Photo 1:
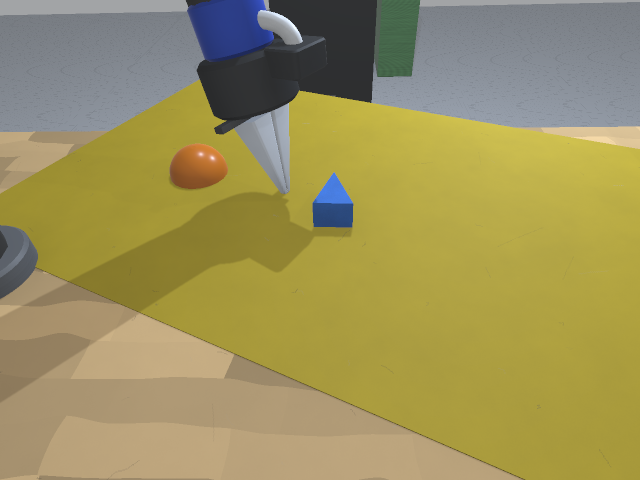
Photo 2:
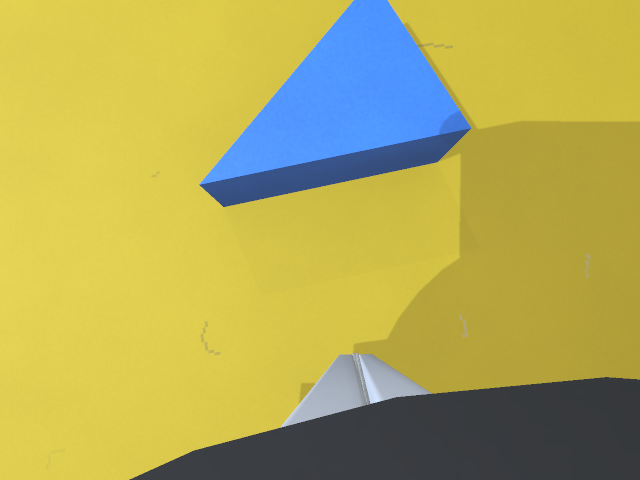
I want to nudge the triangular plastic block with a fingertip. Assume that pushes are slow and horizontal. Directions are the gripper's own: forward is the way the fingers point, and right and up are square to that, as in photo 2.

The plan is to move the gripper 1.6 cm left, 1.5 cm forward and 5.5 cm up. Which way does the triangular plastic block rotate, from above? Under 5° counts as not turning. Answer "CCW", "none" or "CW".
CW

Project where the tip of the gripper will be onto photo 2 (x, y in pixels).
(284, 128)

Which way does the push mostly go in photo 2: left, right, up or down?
up

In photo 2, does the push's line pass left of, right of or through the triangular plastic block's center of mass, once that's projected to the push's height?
Left of it
